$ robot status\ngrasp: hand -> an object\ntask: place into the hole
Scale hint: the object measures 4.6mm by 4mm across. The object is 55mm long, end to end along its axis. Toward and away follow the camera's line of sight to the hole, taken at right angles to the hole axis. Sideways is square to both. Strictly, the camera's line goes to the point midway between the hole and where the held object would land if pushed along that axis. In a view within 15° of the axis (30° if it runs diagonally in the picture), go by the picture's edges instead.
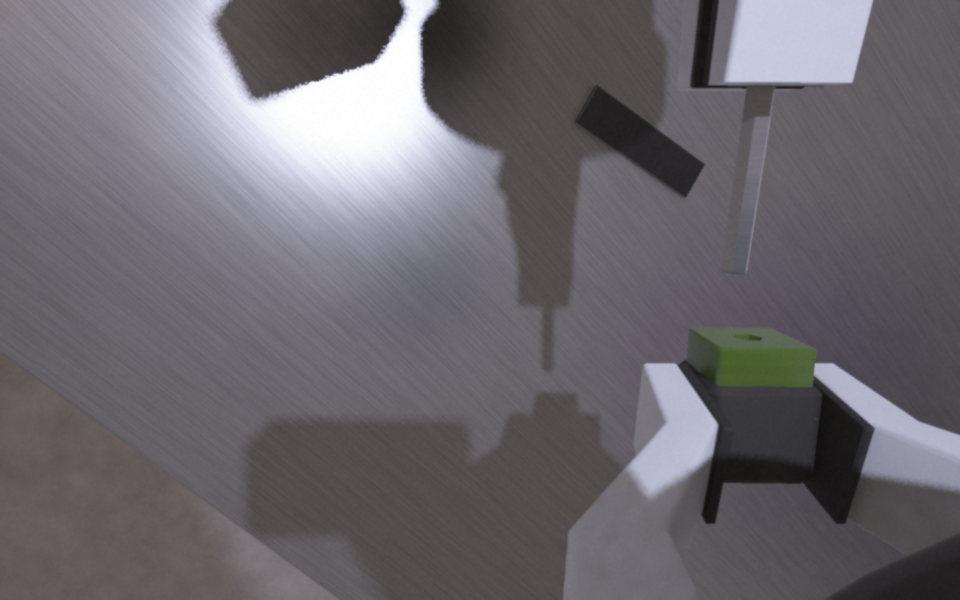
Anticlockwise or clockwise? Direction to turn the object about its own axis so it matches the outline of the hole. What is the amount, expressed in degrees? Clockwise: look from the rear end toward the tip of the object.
Anticlockwise, 1°
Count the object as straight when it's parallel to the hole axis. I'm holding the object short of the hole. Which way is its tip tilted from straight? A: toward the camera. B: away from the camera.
B
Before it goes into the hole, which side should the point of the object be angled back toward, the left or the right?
It should be angled back toward the right.
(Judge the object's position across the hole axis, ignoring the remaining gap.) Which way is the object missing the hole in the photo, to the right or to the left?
It's missing it to the left.
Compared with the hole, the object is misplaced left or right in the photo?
Left
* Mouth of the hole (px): [748, 337]
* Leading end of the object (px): [733, 271]
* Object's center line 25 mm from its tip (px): [755, 123]
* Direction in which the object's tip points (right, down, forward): [0.00, 0.95, 0.30]
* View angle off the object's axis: 77°
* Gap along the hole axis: 1.19 cm
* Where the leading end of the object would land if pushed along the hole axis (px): [728, 336]
